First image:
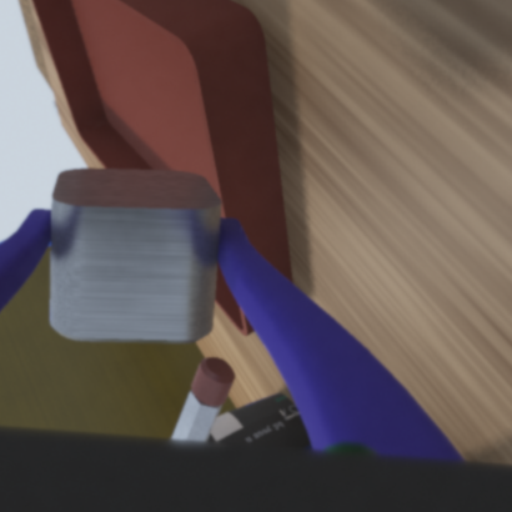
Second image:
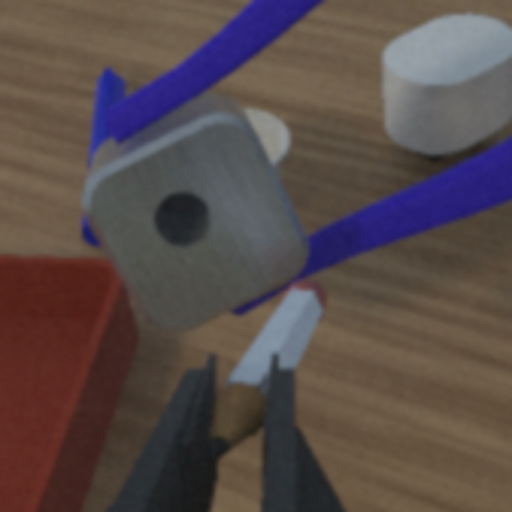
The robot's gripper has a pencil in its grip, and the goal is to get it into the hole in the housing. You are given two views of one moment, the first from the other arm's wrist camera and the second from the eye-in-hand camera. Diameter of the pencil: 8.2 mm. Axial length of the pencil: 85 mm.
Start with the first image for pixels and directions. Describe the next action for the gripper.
Swing the pencil's tail end 14° to the right and 9° nearer to the camera, pivoting on its leading end. Move the pencil 24.4 mm to the left and 11.3 mm further from the camera. Then slide it straight in.
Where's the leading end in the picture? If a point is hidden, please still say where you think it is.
(219, 366)
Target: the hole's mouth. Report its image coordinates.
(116, 305)
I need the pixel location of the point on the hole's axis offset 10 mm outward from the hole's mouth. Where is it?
(115, 343)
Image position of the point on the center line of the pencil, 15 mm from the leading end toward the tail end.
(198, 416)
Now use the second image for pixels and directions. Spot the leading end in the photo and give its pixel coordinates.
(306, 299)
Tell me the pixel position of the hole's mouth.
(182, 219)
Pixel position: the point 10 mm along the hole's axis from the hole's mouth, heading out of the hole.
(184, 233)
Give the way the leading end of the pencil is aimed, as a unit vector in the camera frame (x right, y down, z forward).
[0.13, -0.23, 0.97]
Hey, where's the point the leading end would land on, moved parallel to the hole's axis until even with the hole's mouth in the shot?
(301, 287)
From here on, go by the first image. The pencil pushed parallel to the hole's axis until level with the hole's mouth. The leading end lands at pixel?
(221, 335)
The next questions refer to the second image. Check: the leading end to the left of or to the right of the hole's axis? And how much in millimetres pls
18.1 mm right
